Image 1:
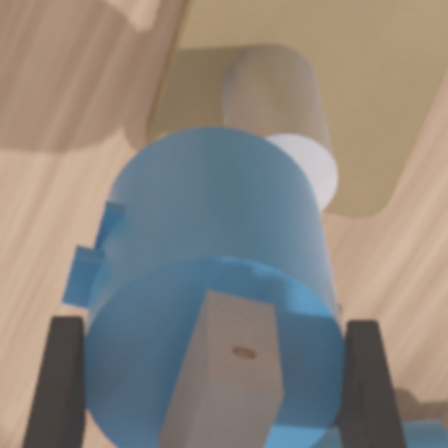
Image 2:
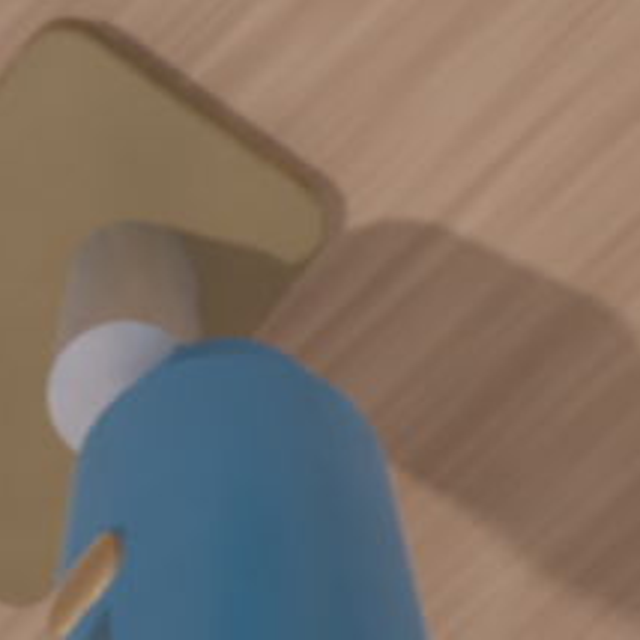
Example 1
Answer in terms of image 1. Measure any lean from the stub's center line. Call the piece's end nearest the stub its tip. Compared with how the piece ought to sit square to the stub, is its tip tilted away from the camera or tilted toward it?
Away from the camera

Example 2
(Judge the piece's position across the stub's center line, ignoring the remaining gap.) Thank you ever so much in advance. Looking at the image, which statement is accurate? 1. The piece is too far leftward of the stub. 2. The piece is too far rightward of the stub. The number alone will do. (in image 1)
1
